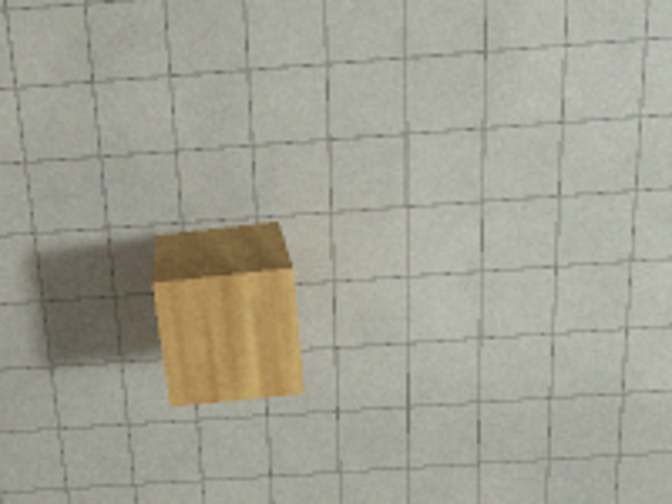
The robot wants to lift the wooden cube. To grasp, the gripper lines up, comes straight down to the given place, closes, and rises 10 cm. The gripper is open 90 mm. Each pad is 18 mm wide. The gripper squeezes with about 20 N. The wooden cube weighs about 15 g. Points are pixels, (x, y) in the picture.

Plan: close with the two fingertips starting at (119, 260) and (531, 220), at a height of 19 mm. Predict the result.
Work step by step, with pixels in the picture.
Way in: clear.
The fingers overlap it by 11 mm from their tips.
They meet a corner or a slope.
That's too steep for friction to hold.
Answer: It slips out as the fingers close.
